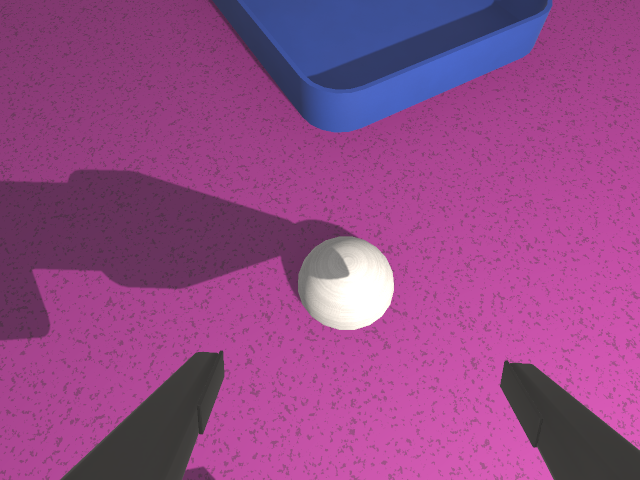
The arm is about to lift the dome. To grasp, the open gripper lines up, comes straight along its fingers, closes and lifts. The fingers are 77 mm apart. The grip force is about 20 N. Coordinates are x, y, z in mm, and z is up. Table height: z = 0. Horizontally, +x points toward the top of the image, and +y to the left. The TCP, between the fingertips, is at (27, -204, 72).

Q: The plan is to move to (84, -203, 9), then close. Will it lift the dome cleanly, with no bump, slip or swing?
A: Yes

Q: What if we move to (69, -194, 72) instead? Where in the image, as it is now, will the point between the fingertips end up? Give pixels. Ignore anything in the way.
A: (326, 239)

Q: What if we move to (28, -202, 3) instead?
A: (344, 412)

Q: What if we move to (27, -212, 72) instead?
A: (390, 368)

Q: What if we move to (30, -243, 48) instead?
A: (474, 380)
